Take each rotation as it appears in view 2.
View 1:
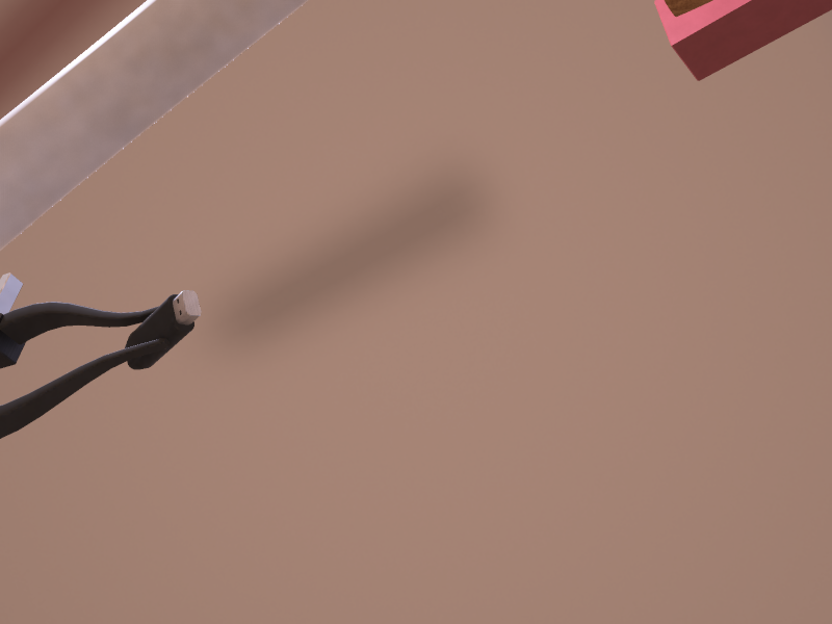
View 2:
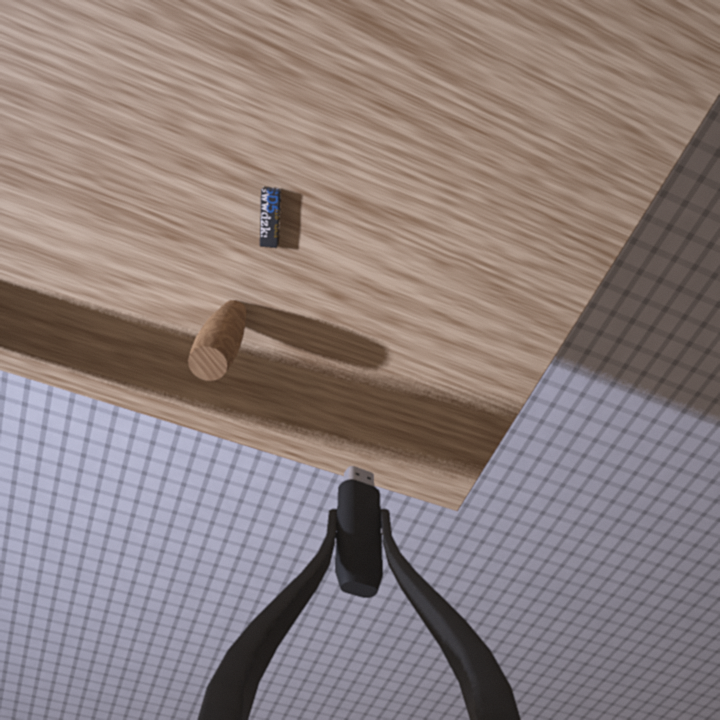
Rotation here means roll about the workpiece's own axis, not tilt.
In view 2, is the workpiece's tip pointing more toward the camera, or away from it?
away

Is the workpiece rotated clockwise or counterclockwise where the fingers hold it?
clockwise
